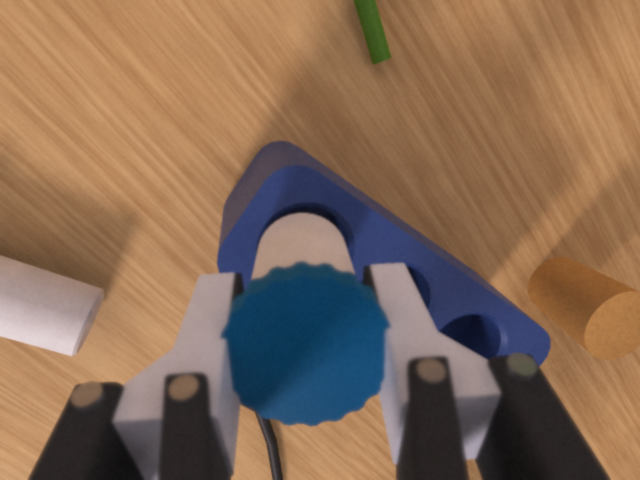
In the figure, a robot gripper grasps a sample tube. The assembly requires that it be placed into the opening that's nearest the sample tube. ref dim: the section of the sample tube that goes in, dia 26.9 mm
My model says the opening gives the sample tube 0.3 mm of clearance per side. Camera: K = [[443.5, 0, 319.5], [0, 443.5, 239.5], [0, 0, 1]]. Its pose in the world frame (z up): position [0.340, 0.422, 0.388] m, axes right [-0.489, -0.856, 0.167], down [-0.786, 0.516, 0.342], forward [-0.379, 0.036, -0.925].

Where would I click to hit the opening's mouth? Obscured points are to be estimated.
[306, 250]

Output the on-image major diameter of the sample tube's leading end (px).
79 px

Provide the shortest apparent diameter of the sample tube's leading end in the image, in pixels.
74 px

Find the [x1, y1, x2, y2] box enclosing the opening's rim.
[262, 207, 349, 289]

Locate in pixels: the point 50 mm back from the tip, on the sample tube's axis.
[307, 346]

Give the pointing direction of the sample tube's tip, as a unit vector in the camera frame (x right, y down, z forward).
[-0.06, -0.33, 0.94]

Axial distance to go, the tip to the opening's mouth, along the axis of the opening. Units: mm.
3.0 mm

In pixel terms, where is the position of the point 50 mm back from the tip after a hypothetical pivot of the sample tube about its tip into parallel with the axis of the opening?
[335, 347]

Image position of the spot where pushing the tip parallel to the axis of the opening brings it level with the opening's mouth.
[301, 251]

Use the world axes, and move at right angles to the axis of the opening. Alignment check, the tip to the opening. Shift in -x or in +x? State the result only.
-x

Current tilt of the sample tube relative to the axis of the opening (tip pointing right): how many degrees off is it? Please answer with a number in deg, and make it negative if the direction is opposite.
6

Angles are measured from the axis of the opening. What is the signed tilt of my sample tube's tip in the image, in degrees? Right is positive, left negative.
6°

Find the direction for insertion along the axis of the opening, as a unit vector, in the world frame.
[0.00, 0.00, -1.00]

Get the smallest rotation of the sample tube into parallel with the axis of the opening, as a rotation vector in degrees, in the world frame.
[5, -4, 0]

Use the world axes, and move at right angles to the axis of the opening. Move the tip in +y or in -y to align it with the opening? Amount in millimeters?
-y, 1.5 mm

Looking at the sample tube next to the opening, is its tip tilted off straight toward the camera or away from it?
Its tip is tilted off away from the camera.

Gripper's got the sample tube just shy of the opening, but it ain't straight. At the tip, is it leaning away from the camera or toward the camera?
Away

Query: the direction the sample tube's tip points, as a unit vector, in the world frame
[-0.07, -0.09, -0.99]

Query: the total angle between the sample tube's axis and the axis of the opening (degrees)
6°
